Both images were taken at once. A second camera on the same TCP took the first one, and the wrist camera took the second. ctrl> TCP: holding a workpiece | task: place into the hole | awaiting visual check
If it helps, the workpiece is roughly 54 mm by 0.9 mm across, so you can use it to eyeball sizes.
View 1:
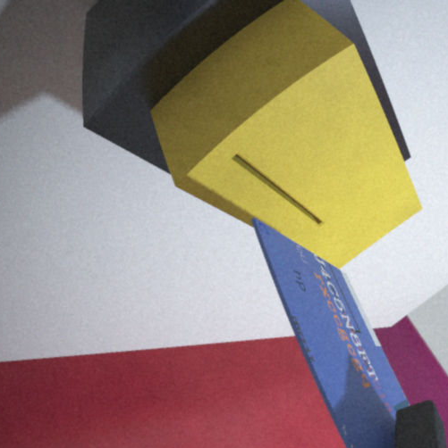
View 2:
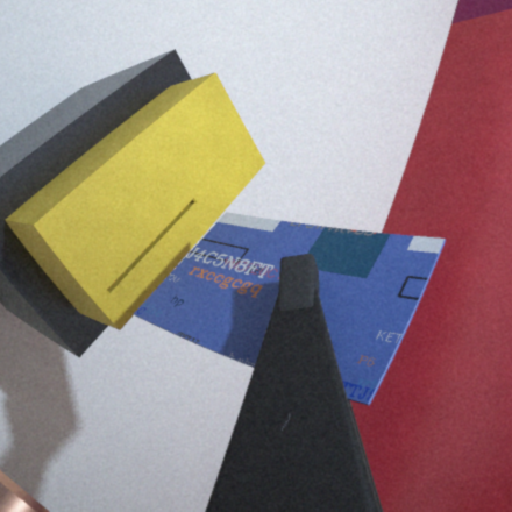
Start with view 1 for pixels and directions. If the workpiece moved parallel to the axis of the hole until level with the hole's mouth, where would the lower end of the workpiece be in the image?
(273, 193)
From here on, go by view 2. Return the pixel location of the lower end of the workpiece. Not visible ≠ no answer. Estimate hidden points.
(182, 261)
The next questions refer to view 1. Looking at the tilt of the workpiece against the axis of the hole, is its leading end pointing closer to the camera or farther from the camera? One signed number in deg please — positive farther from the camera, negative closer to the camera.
0
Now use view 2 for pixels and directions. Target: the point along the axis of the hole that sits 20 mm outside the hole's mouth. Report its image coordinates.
(184, 247)
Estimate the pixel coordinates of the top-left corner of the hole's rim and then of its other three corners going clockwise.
(192, 200), (194, 203), (111, 292), (109, 289)
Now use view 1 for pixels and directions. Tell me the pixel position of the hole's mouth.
(286, 197)
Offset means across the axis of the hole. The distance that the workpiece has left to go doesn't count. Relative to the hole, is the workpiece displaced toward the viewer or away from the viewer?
Toward the viewer
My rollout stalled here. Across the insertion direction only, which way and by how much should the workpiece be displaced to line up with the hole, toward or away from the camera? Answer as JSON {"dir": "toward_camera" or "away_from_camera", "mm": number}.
{"dir": "away_from_camera", "mm": 5.0}
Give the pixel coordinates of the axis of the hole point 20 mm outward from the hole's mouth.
(316, 246)
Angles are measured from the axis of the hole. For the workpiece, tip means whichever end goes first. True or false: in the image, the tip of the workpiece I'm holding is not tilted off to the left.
True
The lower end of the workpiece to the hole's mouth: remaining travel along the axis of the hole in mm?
22.8 mm
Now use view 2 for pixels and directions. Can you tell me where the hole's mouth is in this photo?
(154, 244)
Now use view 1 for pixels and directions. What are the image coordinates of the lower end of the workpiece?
(309, 252)
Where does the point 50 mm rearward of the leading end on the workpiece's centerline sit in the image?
(391, 429)
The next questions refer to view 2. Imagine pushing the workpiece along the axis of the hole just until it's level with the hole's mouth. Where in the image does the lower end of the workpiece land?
(147, 255)
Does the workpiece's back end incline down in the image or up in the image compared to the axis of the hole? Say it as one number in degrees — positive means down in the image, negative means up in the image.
6
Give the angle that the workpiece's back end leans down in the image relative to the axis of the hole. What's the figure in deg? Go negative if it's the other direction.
6
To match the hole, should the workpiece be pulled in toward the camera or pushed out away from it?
Pushed out
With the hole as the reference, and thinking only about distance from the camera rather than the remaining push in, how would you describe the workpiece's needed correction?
Further from the camera
